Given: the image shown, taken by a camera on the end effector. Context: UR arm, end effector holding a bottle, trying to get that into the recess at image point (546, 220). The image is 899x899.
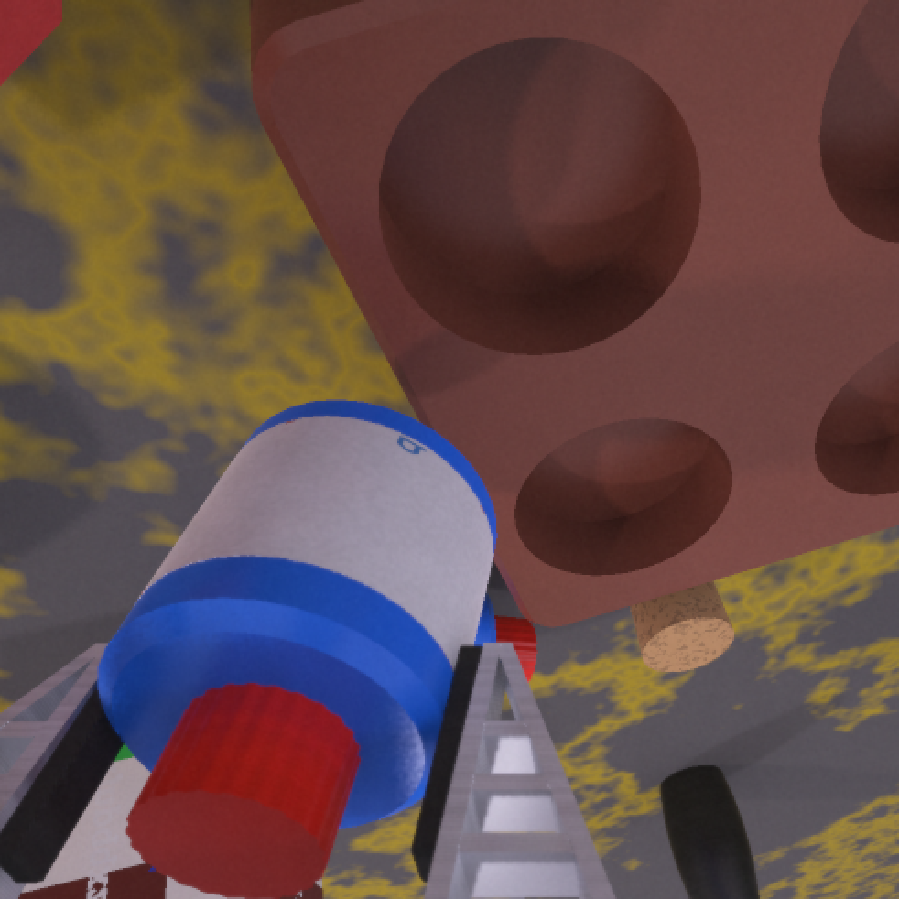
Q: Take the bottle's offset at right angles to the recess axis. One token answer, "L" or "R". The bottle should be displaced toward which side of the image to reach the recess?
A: R
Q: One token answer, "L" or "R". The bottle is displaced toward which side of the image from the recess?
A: L
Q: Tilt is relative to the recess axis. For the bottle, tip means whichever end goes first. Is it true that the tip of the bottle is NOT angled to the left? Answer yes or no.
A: yes
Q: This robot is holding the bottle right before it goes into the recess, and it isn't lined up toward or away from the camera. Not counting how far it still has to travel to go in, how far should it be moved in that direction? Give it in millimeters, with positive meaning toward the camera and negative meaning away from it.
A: +25.0 mm
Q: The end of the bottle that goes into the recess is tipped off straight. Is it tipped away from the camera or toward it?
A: away
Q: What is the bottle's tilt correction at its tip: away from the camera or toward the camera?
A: The tip needs 15° toward the camera.
